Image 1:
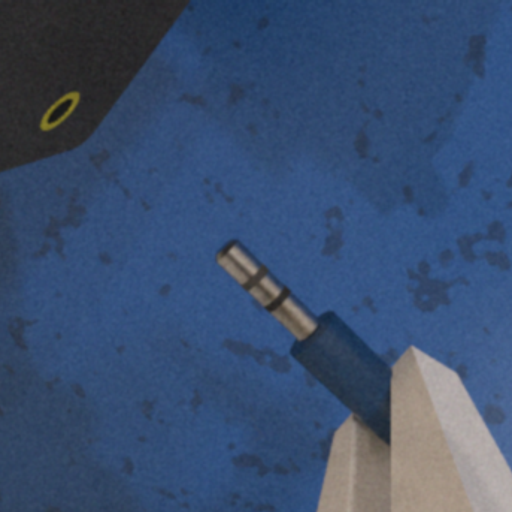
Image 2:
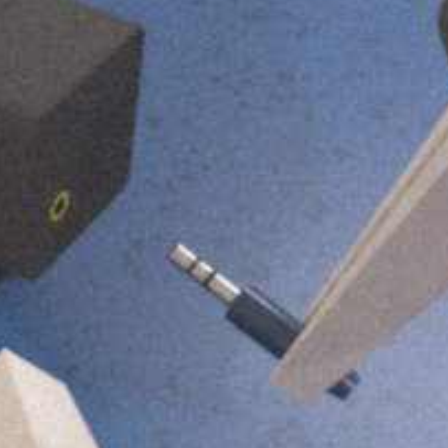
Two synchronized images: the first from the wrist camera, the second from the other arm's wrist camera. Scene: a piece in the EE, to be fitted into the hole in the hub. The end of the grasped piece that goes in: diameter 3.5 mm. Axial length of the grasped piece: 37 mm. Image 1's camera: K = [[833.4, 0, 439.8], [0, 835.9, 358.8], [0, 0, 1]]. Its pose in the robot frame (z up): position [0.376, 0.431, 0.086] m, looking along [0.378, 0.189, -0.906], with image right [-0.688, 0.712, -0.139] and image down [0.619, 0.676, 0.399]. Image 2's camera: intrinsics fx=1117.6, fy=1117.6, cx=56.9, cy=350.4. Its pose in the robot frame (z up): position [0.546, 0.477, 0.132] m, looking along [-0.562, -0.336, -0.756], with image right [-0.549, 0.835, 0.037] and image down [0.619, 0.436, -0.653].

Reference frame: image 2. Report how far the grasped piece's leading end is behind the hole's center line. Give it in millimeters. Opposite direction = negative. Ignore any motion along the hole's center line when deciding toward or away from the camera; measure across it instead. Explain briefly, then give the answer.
Image 2: tip at (172, 250), hole at (59, 206)
Image 1: tip at (223, 247), hole at (60, 111)
Let g be the gap along the axis, d the offset away from image 2's camera, and s the offset downward in image 2
s ≈ -1.3 mm
In image 2 it looks 20.4 mm out along the axis: 0.92 g + 0.39 d = 20.4
In image 1 it looks -1.1 mm across the axis (down is positive): -0.95 d + 0.31 s = -1.1
Solving: g = 21.9 mm, d = 0.7 mm
Answer: +0.7

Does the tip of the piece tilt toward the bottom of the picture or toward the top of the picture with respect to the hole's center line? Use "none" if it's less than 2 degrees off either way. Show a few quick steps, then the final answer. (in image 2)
Tip at (172, 250)
30 mm back along its center line: (315, 361)
If it were straight, that would be at (336, 327)
The difference has a component of 40.2 px toward the bottom of the picture
At about 6.27 px/mm, that's 40.2 / 6.27 = 6.4 mm
Its tail end leans asin(6.4 / 30) = 12° that way, so its tip points toward the top of the picture
Answer: up

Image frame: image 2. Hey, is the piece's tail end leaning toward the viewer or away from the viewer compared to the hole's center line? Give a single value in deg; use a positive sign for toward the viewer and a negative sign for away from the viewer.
-3

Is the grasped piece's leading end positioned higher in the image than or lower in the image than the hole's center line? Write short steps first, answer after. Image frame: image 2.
Tip at (172, 250), hole at (59, 206)
Gap along the axis ≈ 21.8 mm
Pushed straight in, it lands at (64, 200)
Its miss has a component of 7.4 px toward the top of the picture
Scale that way ≈ 5.77 px/mm
Offset = 7.4 / 5.77 = 1.3 mm
Answer: higher

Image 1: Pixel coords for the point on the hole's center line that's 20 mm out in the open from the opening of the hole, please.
(204, 243)

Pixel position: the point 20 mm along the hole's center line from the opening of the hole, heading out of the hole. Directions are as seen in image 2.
(158, 252)

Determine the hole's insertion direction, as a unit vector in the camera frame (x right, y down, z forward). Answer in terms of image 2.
[-0.83, -0.44, 0.34]

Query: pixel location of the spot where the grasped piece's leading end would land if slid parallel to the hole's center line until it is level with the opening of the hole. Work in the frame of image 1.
(65, 101)

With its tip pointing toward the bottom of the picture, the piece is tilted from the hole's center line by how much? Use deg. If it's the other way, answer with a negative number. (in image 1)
-1
